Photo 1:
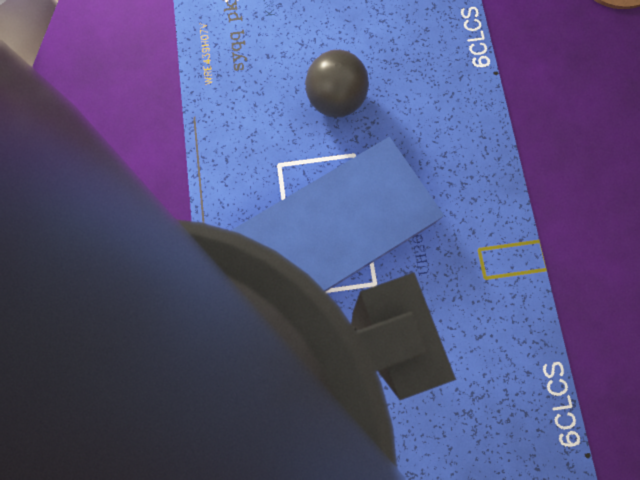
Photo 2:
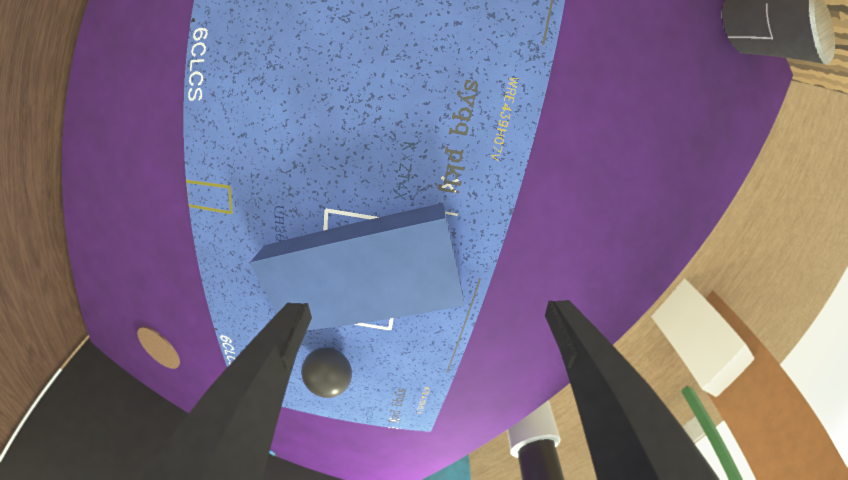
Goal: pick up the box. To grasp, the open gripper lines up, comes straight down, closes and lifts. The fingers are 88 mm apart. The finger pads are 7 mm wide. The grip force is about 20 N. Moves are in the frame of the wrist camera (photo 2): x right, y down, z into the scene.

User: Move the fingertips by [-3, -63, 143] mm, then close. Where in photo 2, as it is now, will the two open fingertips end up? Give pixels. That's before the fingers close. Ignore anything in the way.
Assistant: [367, 195] and [476, 194]

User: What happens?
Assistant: The fingers miss it, and close on air.
